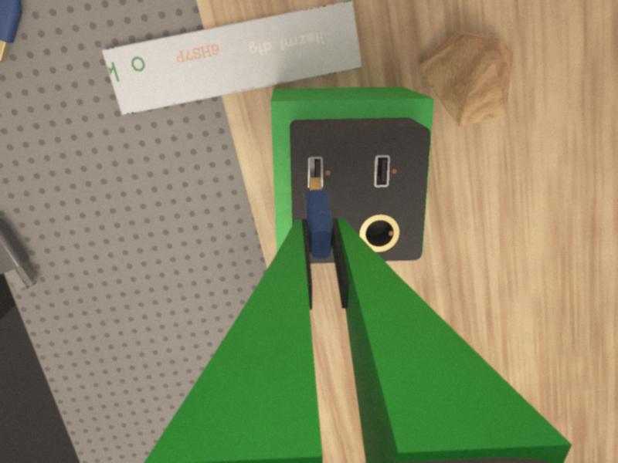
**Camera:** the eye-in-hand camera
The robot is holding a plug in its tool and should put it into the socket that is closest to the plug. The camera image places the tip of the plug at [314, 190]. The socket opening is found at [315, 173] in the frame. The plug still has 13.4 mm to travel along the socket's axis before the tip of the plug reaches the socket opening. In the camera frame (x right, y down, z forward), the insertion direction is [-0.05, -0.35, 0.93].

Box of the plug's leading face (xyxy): [308, 177, 320, 203]
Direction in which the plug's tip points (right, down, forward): [-0.05, -0.59, 0.81]
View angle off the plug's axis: 32°
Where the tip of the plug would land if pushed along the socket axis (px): [312, 181]
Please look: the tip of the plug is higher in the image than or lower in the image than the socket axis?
Lower
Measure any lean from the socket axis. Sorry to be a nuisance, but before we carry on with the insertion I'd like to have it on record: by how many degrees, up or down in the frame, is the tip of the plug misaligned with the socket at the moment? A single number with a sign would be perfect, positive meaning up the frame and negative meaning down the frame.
+16°
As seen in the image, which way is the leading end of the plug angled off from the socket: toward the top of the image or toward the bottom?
top
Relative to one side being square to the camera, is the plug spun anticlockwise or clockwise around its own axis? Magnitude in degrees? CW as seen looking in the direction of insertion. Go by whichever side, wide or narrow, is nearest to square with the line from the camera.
Clockwise, 6°
